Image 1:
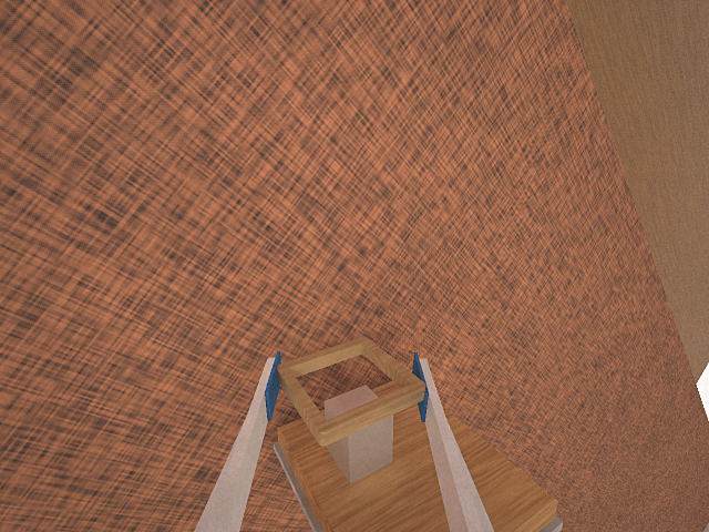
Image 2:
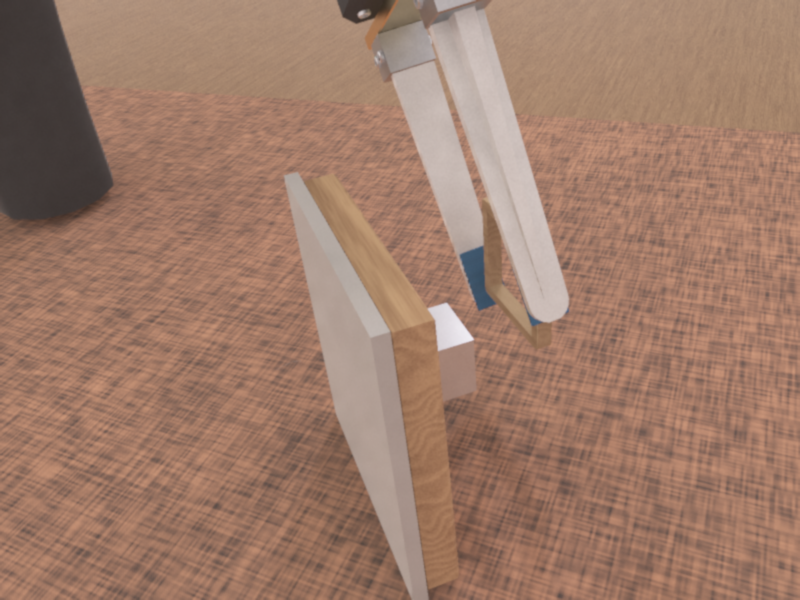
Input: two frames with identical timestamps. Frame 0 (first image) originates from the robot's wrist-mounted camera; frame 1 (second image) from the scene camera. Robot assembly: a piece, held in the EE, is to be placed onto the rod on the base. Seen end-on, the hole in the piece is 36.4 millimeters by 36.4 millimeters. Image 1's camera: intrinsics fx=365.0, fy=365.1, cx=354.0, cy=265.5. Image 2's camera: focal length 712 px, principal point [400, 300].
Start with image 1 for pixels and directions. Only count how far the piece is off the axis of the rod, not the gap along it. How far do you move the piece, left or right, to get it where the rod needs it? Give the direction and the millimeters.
4 mm right
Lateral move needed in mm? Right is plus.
4 mm
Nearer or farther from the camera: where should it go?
farther
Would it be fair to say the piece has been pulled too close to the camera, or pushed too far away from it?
pulled
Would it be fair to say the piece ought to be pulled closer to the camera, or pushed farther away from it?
pushed
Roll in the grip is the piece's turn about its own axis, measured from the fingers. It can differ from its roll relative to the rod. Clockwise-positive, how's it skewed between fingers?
-30°
